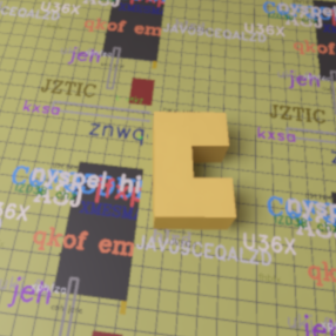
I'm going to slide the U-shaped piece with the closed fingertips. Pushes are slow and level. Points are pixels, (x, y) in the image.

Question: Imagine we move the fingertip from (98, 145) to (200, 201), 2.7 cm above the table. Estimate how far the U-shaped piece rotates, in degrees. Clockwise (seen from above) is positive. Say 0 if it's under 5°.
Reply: -38

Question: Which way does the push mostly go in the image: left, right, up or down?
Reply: right
